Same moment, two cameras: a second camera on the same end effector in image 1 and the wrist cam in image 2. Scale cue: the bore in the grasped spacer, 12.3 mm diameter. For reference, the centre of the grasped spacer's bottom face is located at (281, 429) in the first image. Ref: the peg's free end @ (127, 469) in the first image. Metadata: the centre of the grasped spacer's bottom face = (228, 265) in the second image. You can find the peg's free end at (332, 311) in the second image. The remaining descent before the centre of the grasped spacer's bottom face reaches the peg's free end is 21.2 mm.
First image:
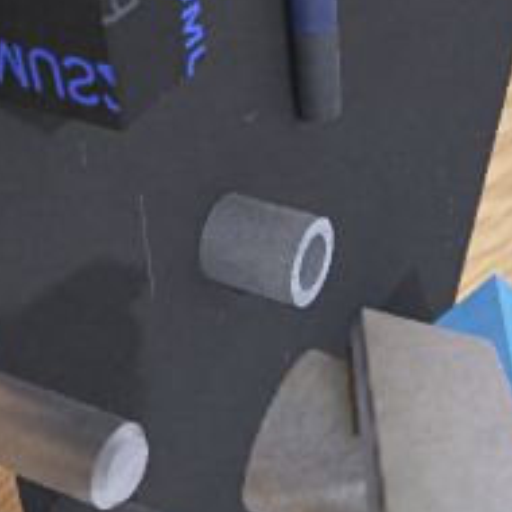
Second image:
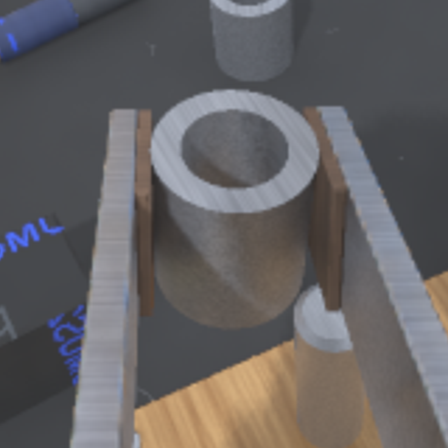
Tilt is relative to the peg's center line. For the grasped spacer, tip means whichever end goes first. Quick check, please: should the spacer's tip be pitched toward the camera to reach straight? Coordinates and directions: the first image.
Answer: No
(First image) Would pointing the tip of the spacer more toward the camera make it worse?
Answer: Yes
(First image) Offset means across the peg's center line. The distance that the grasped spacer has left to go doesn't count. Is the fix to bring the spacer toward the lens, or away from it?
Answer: Away from the lens, 10.2 mm.
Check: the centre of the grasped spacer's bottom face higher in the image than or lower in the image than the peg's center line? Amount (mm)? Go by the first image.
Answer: higher, 10.4 mm
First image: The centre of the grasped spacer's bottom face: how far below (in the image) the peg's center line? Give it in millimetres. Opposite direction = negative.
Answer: -10.4
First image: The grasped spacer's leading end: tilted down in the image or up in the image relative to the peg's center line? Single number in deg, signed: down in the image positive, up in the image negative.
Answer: -3
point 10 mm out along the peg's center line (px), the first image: (196, 496)
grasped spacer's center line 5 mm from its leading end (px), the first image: (323, 446)
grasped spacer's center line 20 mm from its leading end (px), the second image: (233, 158)
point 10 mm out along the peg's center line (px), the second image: (333, 275)
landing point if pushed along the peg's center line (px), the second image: (238, 344)
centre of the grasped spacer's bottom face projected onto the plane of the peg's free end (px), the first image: (121, 372)
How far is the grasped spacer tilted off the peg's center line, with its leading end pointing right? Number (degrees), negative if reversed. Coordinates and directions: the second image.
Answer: -5
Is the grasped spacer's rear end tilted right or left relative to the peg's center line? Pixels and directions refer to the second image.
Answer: right
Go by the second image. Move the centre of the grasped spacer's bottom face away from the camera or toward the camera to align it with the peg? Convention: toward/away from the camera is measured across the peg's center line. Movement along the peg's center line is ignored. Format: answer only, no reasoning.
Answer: away
